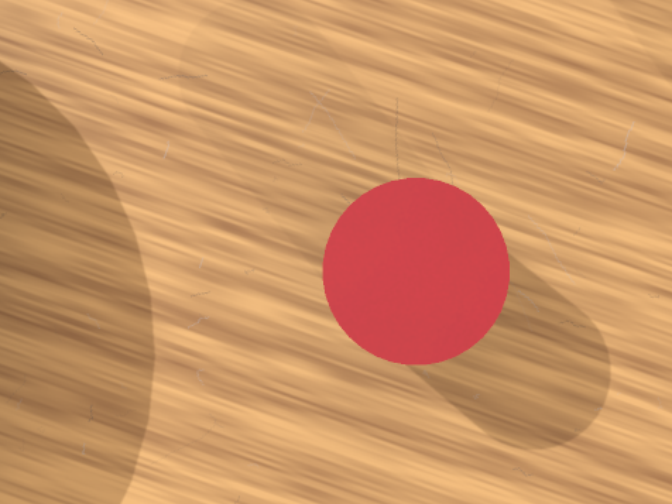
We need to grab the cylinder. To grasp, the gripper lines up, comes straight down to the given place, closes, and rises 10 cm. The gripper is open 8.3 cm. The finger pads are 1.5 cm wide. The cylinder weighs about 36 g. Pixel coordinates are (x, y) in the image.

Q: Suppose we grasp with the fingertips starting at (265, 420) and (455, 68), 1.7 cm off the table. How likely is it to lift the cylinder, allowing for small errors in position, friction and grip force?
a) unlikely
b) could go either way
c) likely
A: b
